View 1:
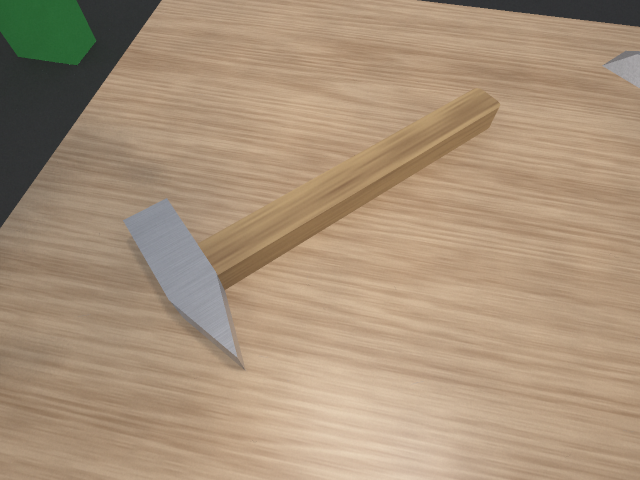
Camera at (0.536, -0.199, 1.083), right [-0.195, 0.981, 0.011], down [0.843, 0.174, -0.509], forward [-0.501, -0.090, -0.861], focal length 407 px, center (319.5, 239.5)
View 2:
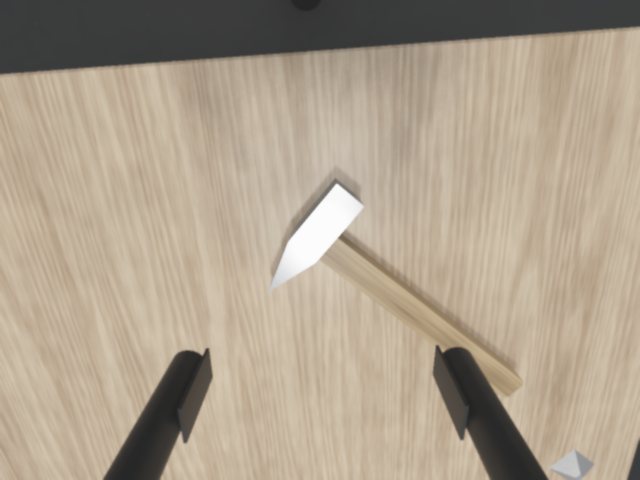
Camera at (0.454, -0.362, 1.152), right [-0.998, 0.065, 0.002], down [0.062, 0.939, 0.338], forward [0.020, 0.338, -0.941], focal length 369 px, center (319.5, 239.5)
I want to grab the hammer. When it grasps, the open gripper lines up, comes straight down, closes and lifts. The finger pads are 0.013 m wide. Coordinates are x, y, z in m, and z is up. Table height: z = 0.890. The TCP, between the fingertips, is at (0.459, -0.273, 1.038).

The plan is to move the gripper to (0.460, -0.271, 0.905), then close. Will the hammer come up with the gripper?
Yes

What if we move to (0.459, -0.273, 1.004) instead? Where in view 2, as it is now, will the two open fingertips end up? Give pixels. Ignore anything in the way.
(231, 314) and (412, 312)

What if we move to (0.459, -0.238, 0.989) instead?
(247, 356) and (404, 355)

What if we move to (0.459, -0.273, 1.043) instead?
(207, 371) and (437, 368)
